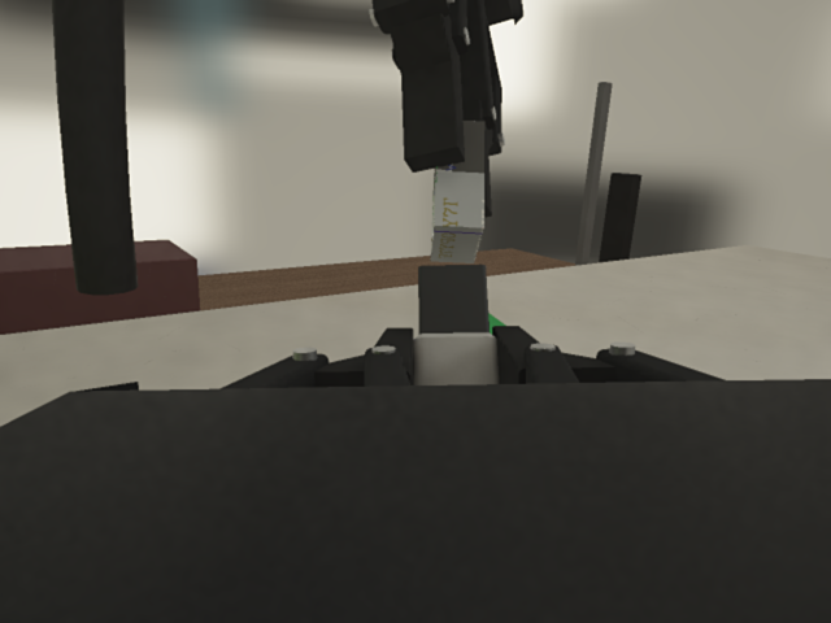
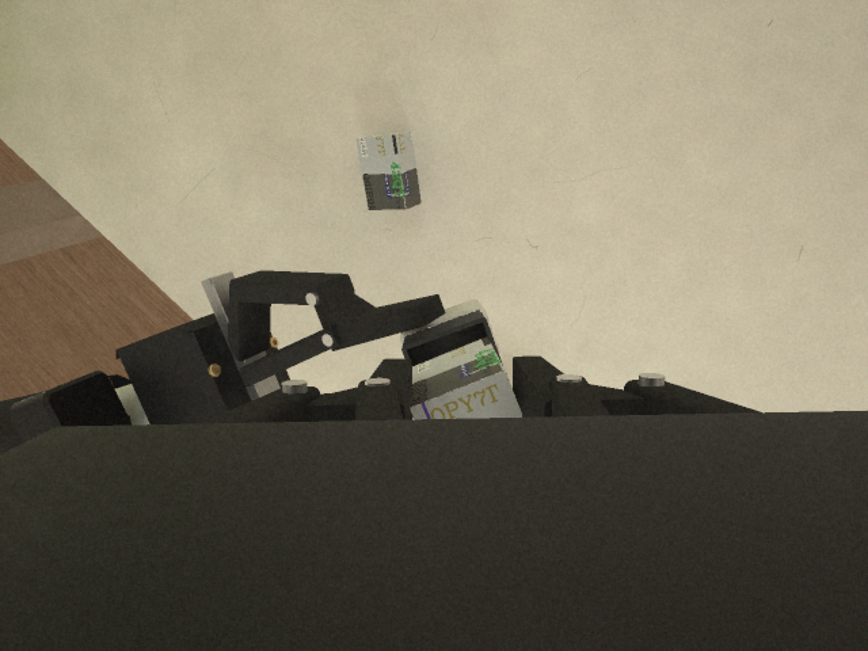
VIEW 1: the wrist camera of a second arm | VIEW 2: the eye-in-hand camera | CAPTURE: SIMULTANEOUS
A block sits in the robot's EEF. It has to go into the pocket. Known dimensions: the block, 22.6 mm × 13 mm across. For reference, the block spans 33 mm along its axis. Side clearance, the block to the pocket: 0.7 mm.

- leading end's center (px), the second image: (457, 373)
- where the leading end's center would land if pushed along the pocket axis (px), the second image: (455, 364)
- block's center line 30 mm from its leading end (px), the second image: (466, 409)

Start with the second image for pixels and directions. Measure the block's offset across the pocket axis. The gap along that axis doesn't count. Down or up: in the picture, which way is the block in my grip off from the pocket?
down
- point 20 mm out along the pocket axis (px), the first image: (447, 219)
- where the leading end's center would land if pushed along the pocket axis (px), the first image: (457, 285)
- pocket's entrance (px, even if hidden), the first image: (450, 285)
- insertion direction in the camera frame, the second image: [-0.01, -0.14, 0.99]

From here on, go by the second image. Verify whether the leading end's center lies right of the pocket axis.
yes

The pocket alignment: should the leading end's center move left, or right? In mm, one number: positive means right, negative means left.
-1.0

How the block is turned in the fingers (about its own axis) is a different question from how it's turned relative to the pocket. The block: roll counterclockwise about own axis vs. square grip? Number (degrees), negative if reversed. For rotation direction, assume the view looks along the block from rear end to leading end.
21
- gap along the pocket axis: 11.9 mm
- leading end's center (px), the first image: (455, 245)
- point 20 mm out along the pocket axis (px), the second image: (455, 373)
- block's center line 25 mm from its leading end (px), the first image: (457, 169)
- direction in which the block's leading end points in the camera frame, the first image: [-0.05, 0.94, -0.33]
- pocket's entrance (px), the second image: (452, 358)

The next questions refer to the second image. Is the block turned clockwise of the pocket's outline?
No.

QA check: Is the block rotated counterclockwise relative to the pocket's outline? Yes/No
Yes

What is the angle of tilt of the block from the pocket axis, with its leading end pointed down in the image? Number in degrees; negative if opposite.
-3

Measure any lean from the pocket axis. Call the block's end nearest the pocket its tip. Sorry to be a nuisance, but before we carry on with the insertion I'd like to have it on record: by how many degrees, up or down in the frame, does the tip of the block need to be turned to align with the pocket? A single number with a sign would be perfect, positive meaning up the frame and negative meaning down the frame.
-3°
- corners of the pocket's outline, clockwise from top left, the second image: (406, 349), (482, 322), (498, 367), (423, 394)
